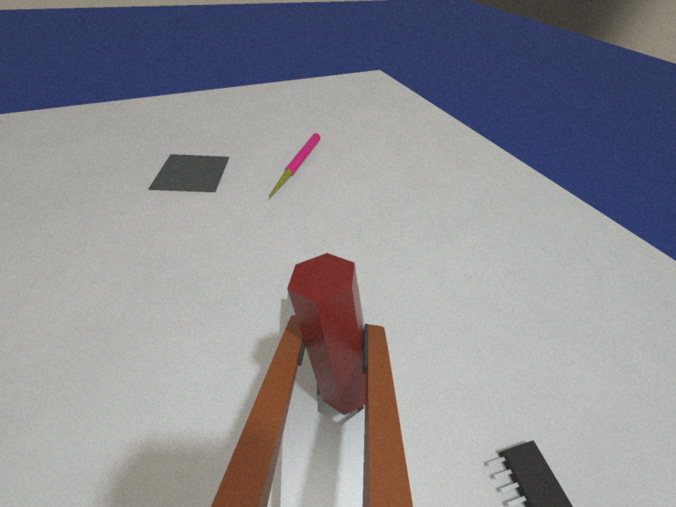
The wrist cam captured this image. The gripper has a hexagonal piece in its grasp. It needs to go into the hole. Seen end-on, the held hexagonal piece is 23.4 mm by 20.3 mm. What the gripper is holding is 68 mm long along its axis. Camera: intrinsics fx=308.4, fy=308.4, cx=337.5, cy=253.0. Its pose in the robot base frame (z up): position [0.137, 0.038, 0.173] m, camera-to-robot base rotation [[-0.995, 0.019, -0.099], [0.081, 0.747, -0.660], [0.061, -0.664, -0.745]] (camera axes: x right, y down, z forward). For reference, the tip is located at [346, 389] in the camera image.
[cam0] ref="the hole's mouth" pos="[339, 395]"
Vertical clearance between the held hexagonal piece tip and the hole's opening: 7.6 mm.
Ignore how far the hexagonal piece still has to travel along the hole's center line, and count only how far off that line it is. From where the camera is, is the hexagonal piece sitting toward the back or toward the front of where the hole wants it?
back
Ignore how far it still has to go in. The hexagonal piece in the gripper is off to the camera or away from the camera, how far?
Away from the camera, 1 mm.
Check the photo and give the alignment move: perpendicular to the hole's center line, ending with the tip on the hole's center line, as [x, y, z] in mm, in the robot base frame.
[2.6, 0.4, 0.0]
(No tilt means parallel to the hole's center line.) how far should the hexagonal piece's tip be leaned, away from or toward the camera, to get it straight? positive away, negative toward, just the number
+8.5°
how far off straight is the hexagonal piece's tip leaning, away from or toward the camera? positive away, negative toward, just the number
-8.5°
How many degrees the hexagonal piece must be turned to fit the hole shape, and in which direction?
10.7° counterclockwise
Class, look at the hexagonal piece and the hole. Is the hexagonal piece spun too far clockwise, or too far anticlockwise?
clockwise
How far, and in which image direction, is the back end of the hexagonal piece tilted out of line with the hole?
13.5° to the left
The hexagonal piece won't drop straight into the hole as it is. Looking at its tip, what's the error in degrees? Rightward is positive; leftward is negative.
+13.5°
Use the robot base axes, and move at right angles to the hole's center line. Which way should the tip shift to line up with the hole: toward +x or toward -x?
+x
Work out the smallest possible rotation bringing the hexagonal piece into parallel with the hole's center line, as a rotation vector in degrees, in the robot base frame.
[-12, -10, 0]
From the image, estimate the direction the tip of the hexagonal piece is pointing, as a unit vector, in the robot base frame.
[-0.18, 0.21, -0.96]
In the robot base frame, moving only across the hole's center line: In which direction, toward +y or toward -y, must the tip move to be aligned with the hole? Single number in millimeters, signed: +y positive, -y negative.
0
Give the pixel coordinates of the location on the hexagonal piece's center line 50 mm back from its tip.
[330, 314]
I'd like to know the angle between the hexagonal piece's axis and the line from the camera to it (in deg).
29.9 deg
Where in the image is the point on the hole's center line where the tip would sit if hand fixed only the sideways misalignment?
[340, 390]
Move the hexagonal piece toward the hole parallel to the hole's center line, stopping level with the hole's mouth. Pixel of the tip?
[345, 394]
